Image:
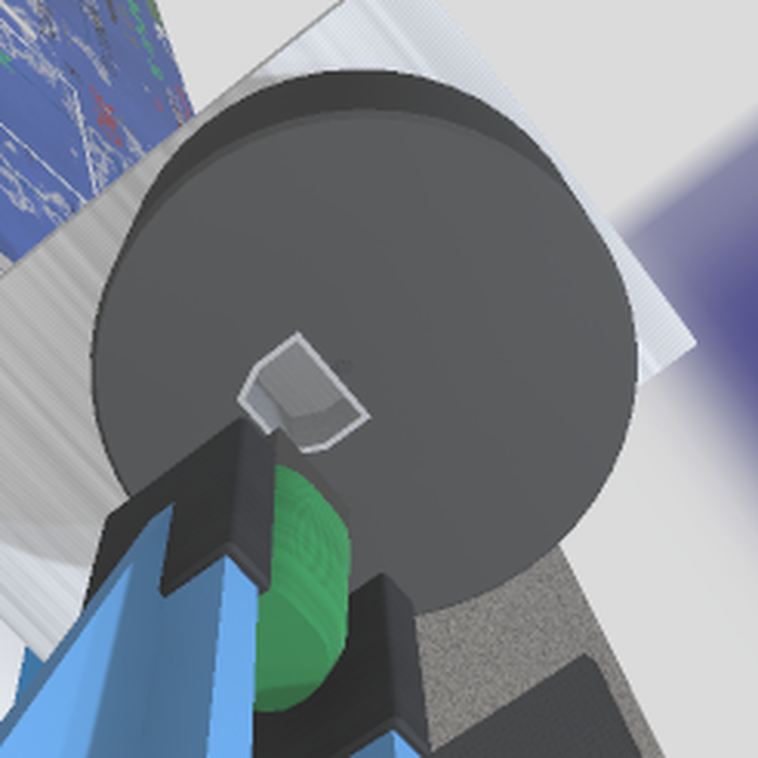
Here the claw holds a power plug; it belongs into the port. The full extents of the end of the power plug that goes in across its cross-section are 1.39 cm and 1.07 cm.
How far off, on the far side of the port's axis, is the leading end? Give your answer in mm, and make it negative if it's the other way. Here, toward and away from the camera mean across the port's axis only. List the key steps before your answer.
Leading end at (281, 491), port at (298, 401)
Gap along the axis ≈ 25.7 mm
Pushed straight in, it lands at (286, 411)
Its miss has a component of 9.8 px to the far side
Scale that way ≈ 6.66 px/mm
Offset = 9.8 / 6.66 = 1.5 mm
Answer: 1.5
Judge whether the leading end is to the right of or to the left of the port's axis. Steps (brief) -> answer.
Leading end at (281, 491), port at (298, 401)
Gap along the axis ≈ 25.7 mm
Pushed straight in, it lands at (286, 411)
Its miss has a component of 12.0 px left
Scale that way ≈ 7.22 px/mm
Offset = 12.0 / 7.22 = 1.7 mm
Answer: Left
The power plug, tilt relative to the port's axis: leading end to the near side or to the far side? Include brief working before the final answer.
If it were straight, the power plug would be seen about 26° from end-on
It's seen about 24° from end-on
Its back end leans 26 - 24 = 2° to the near side, so its leading end points to the far side
Answer: Far side
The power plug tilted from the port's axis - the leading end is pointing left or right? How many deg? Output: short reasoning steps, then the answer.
Leading end at (281, 491)
30 mm back along its center line: (263, 607)
If it were straight, that would be at (273, 616)
The difference has a component of 10.6 px left
At about 9.59 px/mm, that's 10.6 / 9.59 = 1.1 mm
Its back end leans asin(1.1 / 30) = 2° that way, so its leading end points right
Answer: Right, 2 degrees
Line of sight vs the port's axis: 22 degrees
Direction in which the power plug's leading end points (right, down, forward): [0.04, -0.30, 0.95]
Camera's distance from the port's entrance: 20.5 cm
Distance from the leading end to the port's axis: 2.2 mm
